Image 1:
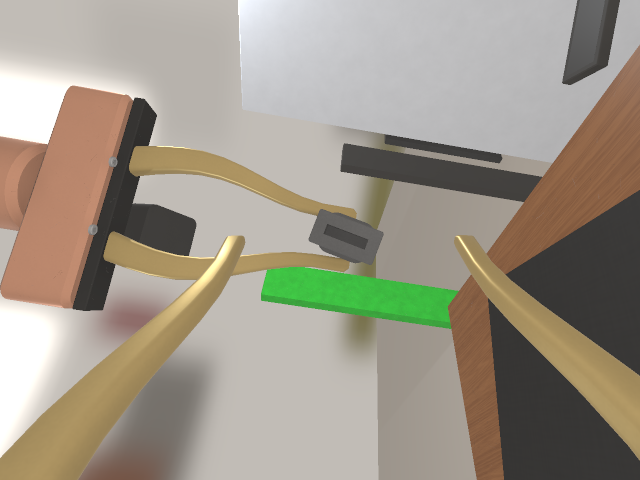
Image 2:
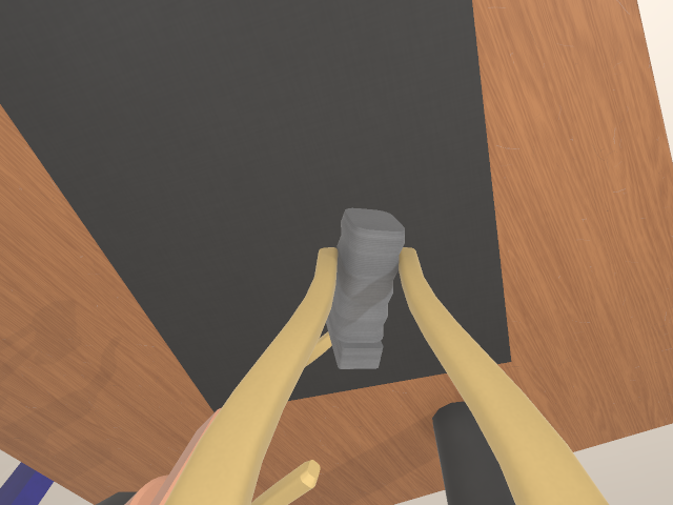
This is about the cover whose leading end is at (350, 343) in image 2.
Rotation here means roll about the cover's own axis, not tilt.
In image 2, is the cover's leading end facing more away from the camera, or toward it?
Away
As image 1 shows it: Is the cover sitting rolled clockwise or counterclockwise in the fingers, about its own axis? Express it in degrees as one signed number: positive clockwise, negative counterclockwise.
13
